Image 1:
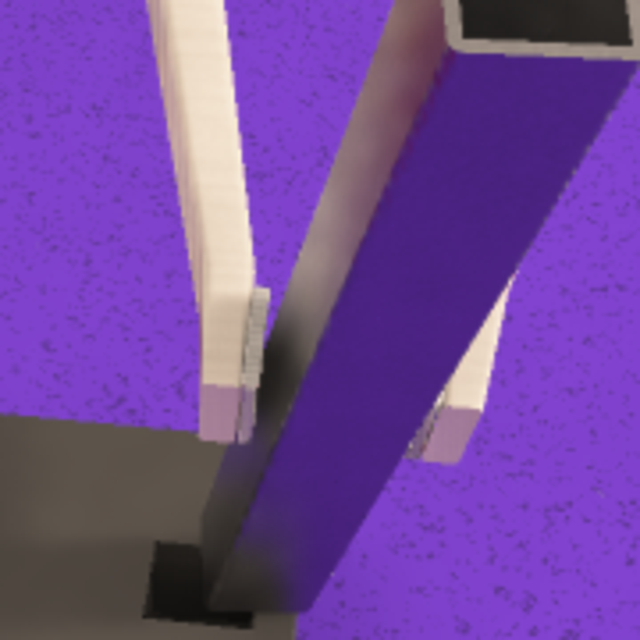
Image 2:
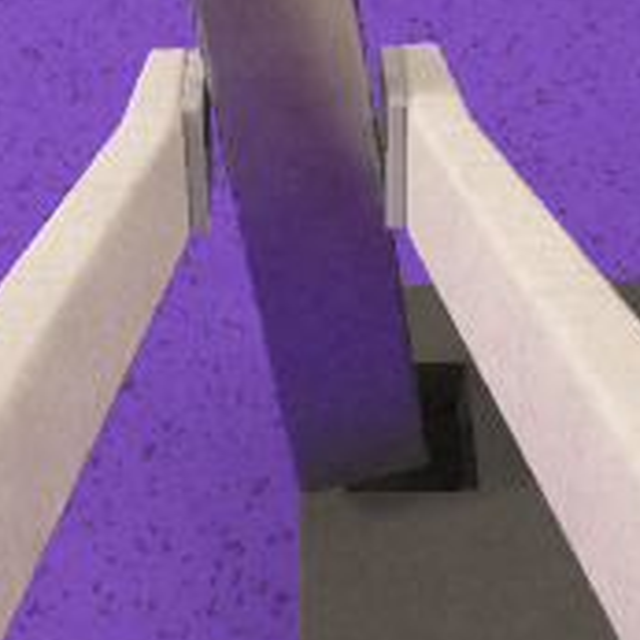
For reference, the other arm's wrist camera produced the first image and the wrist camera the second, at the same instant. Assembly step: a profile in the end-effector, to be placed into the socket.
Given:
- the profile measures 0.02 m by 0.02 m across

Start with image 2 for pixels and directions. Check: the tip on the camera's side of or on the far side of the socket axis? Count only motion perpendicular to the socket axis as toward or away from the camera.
Camera's side

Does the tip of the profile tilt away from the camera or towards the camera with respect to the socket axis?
Towards

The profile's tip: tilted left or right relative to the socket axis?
Right

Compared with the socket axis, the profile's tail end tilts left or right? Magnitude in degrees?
Left, 10°

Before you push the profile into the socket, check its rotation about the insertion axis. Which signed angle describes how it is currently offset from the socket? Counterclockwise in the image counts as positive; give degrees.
+10°

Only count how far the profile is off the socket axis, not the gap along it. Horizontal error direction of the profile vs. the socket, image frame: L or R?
L

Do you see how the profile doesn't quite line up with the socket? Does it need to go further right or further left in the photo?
It needs to go further right.

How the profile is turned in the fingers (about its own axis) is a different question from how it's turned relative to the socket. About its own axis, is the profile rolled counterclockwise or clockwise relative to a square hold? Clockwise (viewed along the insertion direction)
Counterclockwise
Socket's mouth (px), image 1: (203, 584)
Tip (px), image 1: (255, 562)
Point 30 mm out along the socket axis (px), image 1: (217, 460)
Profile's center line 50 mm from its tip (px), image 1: (323, 420)
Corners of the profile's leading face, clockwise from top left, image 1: (200, 512), (306, 514), (311, 613), (203, 611)
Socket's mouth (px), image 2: (407, 425)
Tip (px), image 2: (351, 427)
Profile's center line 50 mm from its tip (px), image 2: (303, 175)
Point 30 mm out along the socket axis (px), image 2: (418, 342)
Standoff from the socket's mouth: 0.50 cm
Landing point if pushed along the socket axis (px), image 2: (351, 439)
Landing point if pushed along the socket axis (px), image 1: (252, 581)
